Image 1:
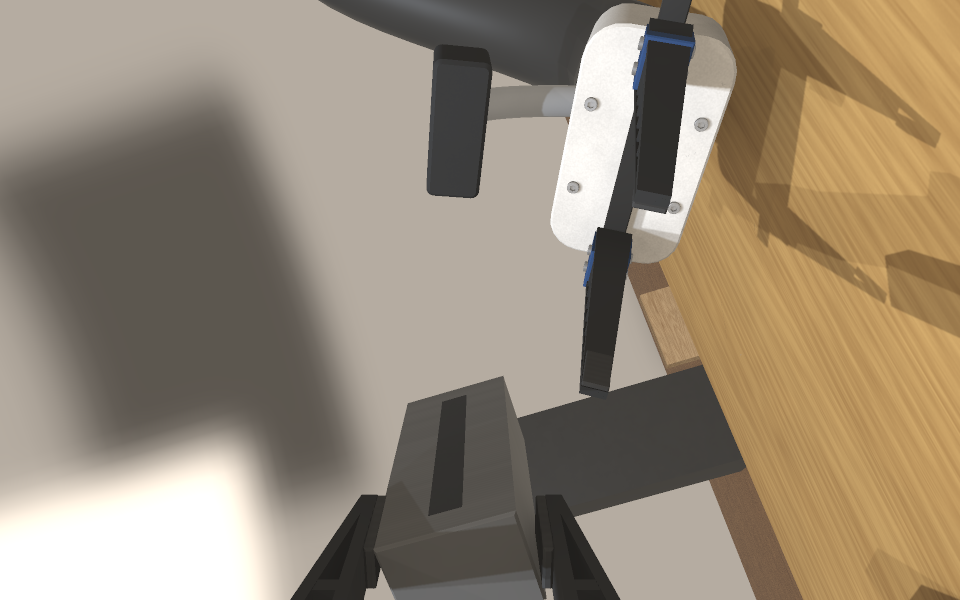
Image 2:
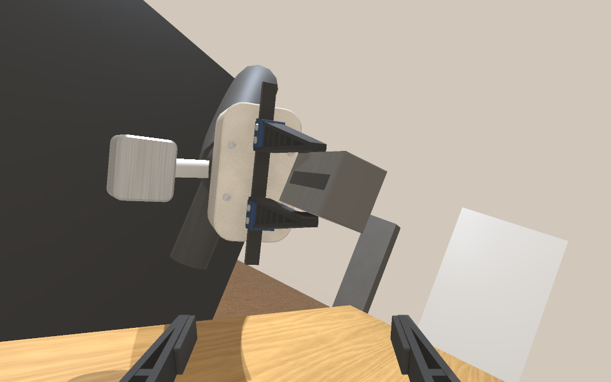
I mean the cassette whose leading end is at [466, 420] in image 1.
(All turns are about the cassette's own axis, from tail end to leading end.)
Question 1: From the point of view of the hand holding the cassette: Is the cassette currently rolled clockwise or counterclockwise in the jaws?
counterclockwise
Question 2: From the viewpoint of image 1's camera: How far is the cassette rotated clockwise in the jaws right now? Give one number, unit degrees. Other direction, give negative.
-17.4
